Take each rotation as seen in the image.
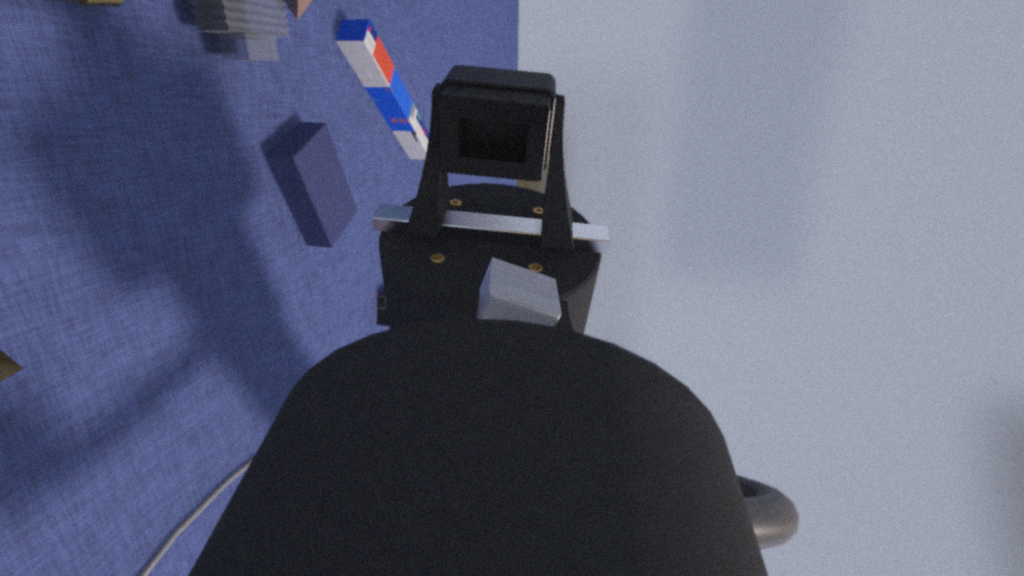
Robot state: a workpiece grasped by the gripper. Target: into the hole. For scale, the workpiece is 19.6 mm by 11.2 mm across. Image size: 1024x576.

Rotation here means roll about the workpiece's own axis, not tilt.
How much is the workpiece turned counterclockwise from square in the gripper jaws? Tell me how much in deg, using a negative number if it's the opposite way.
-16
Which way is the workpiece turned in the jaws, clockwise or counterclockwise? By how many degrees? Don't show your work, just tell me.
16° clockwise
